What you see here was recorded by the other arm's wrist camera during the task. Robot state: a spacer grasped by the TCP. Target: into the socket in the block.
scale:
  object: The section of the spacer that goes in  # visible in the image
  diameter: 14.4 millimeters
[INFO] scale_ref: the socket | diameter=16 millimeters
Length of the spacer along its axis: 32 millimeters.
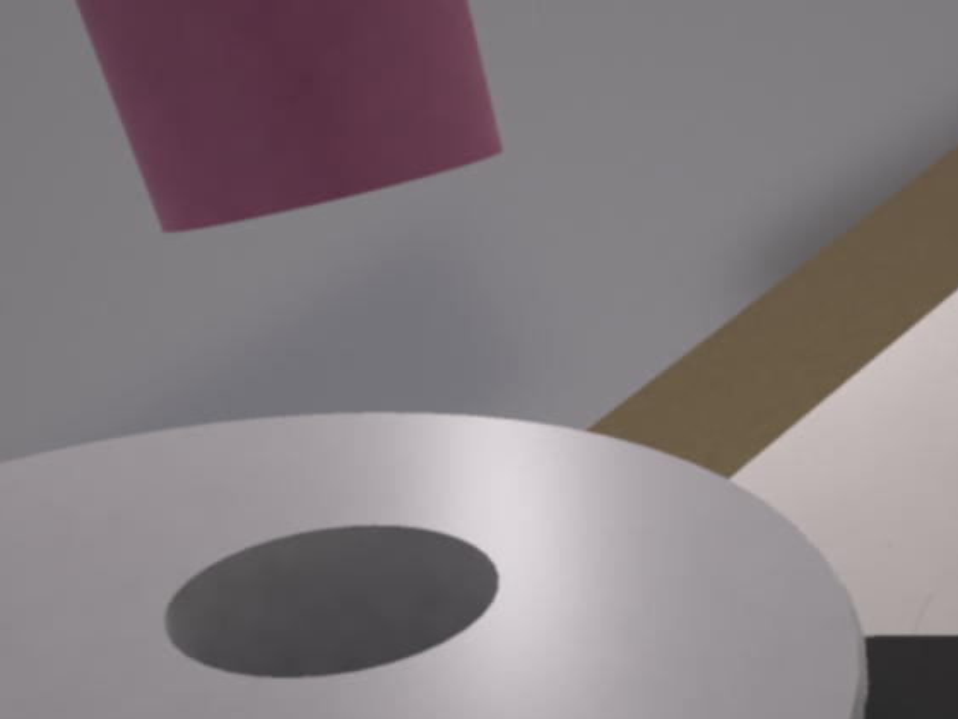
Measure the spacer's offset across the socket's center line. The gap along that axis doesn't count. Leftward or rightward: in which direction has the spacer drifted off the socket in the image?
Rightward
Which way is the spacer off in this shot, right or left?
It's off to the right.
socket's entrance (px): (337, 590)
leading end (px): (337, 188)
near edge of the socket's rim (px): (344, 673)
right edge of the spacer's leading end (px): (500, 149)
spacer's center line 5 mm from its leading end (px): (298, 61)
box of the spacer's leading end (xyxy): [162, 149, 502, 232]
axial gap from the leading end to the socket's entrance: 19.0 mm
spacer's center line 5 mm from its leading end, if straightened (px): (322, 58)
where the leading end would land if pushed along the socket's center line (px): (382, 588)
